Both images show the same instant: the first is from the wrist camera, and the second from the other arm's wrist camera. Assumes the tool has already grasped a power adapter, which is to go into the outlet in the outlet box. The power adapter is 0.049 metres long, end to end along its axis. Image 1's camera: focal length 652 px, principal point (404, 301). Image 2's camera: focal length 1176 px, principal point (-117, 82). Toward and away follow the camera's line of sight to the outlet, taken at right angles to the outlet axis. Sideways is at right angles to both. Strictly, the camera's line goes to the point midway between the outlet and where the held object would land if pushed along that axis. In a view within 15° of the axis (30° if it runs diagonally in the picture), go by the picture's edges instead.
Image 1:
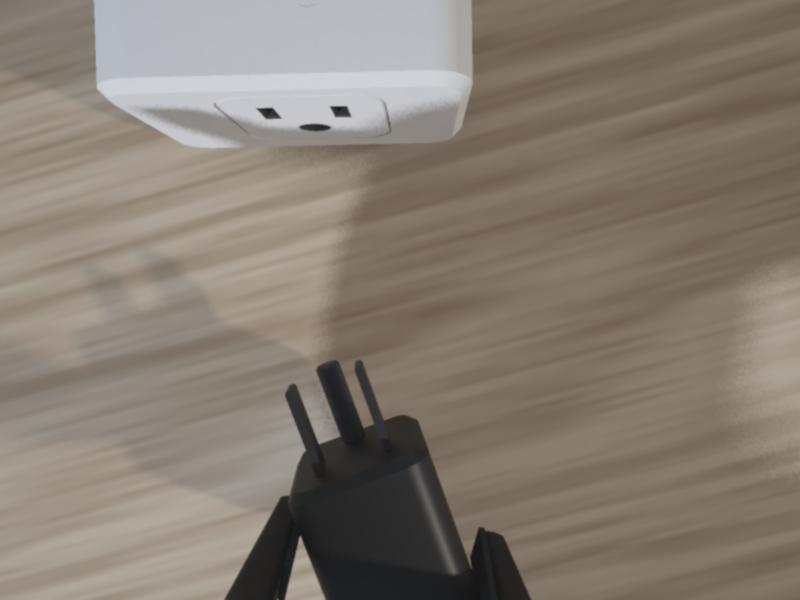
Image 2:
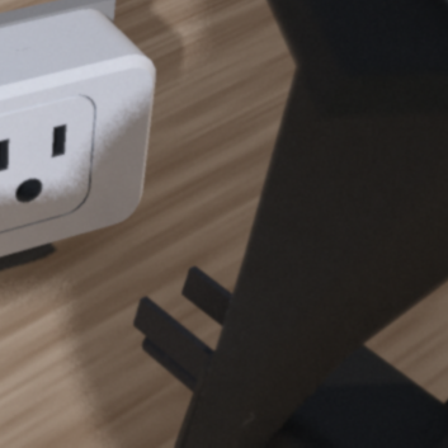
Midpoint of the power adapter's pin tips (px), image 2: (156, 314)
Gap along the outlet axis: 46 mm

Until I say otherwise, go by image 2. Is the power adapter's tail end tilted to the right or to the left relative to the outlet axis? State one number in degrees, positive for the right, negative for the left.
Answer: 13

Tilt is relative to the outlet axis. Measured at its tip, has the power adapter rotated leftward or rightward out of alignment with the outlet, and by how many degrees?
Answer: Leftward, 13°
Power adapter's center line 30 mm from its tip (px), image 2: (300, 432)
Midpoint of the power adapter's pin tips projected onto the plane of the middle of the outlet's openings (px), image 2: (38, 162)

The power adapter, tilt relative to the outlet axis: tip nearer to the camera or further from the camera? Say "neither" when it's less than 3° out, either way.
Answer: Nearer
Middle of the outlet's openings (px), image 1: (310, 120)
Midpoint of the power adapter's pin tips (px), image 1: (325, 369)

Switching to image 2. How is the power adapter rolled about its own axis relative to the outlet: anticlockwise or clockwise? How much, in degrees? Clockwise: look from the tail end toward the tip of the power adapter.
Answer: Clockwise, 5°
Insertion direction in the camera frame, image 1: [-0.02, -1.00, -0.03]
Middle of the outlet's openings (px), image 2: (29, 168)
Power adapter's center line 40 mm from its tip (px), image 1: (397, 562)

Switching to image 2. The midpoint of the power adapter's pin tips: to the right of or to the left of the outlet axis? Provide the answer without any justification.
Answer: Right

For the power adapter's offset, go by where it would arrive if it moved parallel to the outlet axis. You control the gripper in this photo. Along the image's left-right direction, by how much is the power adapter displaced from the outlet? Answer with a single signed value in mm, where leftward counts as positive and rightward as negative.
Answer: -2 mm
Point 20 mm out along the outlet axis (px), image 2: (75, 228)
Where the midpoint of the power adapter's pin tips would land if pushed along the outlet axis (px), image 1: (319, 118)
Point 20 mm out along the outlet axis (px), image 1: (312, 228)

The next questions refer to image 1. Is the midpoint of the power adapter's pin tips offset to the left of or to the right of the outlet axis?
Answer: Right
